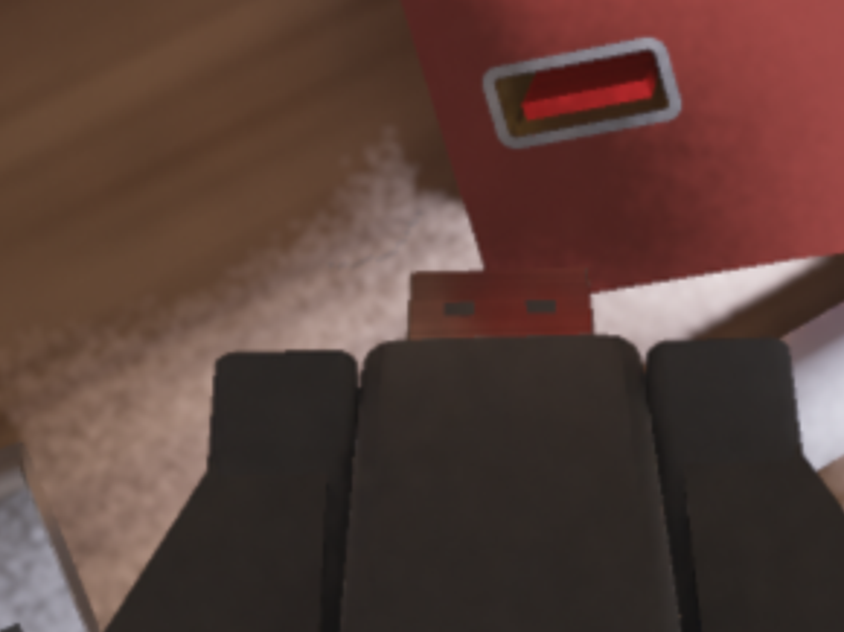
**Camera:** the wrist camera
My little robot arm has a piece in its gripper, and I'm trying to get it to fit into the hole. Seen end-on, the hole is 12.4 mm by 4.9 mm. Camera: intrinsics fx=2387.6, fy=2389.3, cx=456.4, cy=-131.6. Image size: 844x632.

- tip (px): x=499, y=297
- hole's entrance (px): x=581, y=93
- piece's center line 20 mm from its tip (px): x=504, y=456
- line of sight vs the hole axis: 24.8 deg
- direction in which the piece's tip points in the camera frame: [0.00, -0.30, 0.96]
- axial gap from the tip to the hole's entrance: 19.0 mm
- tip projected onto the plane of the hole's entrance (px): x=546, y=177
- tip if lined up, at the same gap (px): x=537, y=206

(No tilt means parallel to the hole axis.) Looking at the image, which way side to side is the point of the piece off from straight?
Left

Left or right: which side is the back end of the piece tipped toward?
Right

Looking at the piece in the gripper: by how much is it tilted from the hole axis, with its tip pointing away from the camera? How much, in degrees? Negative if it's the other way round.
4.5

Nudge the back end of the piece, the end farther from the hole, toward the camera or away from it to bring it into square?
Away from it

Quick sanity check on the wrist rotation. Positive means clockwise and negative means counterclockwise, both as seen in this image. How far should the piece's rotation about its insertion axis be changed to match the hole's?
-14.4°

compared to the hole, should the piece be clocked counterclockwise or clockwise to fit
counterclockwise

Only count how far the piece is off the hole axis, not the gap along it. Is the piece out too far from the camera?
Yes

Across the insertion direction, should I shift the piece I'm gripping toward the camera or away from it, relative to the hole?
I should shift it toward the camera.
